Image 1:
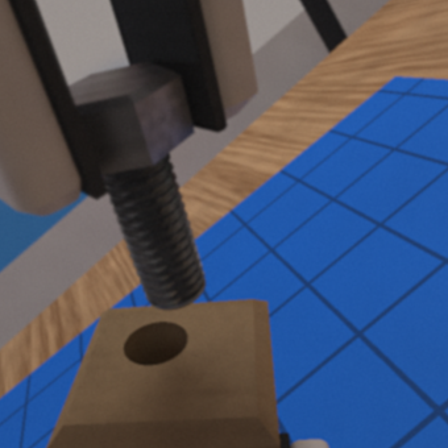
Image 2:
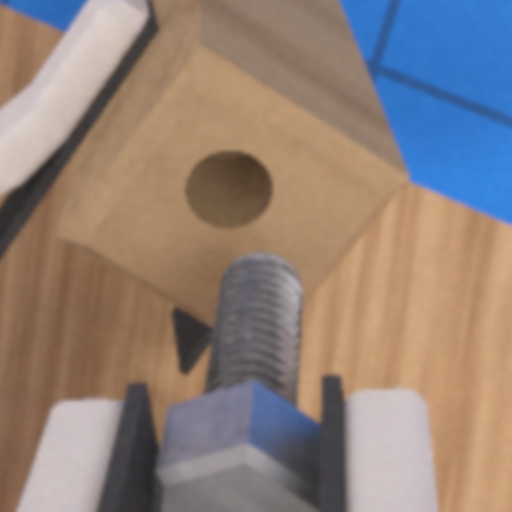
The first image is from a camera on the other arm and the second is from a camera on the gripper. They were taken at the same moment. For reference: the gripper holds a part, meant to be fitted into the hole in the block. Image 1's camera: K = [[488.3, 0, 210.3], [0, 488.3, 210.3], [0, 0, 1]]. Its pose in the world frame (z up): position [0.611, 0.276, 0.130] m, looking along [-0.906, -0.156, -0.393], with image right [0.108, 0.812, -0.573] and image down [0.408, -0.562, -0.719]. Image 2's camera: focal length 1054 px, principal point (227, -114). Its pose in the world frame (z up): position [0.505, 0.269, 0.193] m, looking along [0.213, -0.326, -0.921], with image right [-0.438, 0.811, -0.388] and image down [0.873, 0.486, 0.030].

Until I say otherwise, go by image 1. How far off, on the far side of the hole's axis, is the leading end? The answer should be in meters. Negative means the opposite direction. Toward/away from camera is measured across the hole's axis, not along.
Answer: -0.003
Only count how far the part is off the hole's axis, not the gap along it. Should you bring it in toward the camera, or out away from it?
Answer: Out away from it
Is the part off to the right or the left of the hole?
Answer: It's off to the right.
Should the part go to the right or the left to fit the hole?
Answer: It should go to the left.
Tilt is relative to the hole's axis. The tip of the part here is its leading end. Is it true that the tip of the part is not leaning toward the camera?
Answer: Yes
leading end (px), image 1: (177, 290)
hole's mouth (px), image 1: (155, 342)
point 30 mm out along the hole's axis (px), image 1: (111, 135)
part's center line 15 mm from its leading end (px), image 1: (143, 188)
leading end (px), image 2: (261, 285)
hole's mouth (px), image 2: (229, 189)
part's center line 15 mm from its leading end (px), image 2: (249, 404)
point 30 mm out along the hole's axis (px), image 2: (246, 401)
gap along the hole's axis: 0.010 m
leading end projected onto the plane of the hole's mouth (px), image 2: (255, 226)
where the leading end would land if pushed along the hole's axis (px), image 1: (187, 350)
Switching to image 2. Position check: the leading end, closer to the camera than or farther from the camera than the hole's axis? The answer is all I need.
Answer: farther
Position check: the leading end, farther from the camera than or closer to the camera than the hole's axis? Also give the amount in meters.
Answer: 0.005 m farther
